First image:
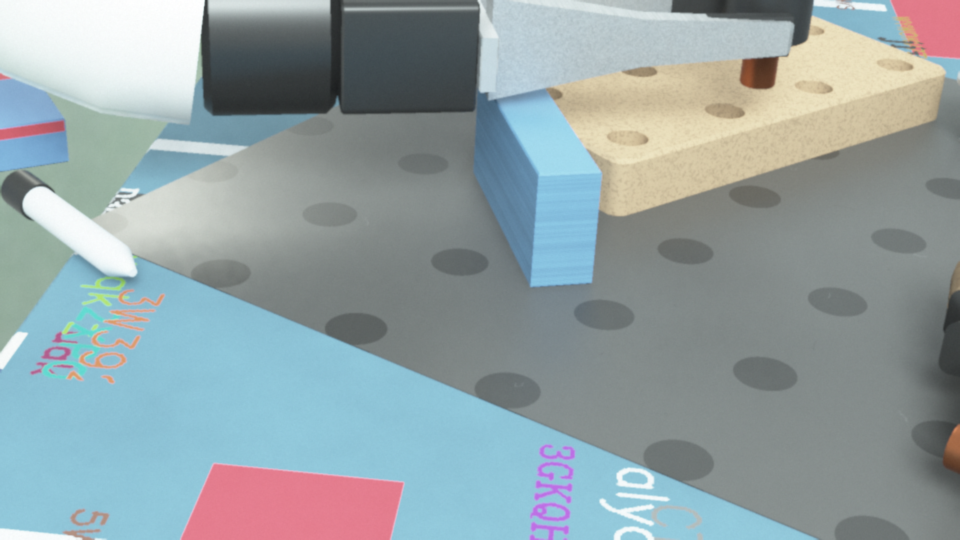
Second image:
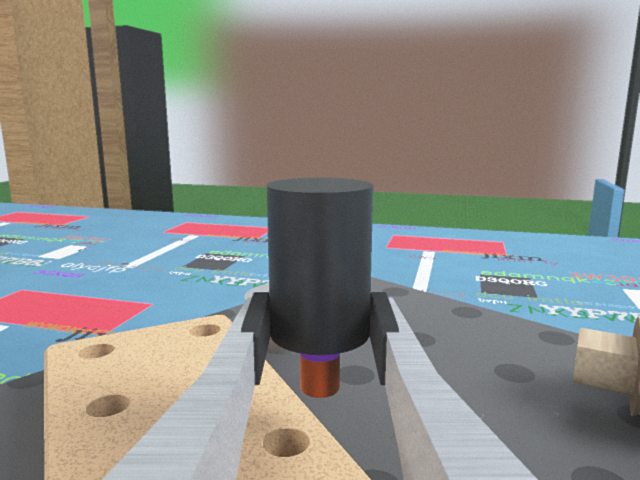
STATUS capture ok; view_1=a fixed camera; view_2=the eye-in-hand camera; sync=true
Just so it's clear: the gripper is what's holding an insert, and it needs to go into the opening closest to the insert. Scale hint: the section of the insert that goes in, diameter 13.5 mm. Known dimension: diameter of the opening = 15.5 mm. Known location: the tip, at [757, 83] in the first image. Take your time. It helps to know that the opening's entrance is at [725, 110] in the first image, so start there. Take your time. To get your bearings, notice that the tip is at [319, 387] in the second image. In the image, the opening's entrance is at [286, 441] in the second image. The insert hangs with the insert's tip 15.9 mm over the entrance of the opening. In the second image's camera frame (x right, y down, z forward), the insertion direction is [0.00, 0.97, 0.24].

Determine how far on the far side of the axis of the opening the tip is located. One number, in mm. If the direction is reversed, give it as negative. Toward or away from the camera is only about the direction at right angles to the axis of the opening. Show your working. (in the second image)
The second image: tip at [319, 387], opening at [286, 441]
The first image: tip at [757, 83], opening at [725, 110]
Let g be the gap along the axis, d the offset away from the second image's camera, and s the offset to the right in the second image
s ≈ 11.6 mm
In the second image it looks 16.5 mm out along the axis: 0.82 g + 0.58 d - 0.02 s = 16.5
In the first image it looks 10.5 mm across the axis (right is positive): 0.92 d + 0.38 s = 10.5
Solving: g = 15.7 mm, d = 6.6 mm
Answer: 6.6

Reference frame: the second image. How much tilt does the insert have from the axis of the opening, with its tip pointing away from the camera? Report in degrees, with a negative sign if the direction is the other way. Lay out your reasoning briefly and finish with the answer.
Tip at [319, 387]
50 mm back along its center line: [319, 245]
If it were straight, that would be at [319, 245]
The difference has a component of 0.0 px farther from the camera
At about 0.82 px/mm, that's 0.0 / 0.82 = 0.0 mm
Its tail end leans asin(0.0 / 50) = 0° that way
Answer: 0
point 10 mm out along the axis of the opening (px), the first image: [728, 86]
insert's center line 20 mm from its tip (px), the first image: [764, 33]
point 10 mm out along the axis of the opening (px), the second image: [285, 415]
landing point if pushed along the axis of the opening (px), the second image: [319, 428]
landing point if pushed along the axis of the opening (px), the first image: [751, 121]

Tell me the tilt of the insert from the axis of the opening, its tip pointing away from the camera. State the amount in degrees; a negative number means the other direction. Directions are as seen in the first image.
0
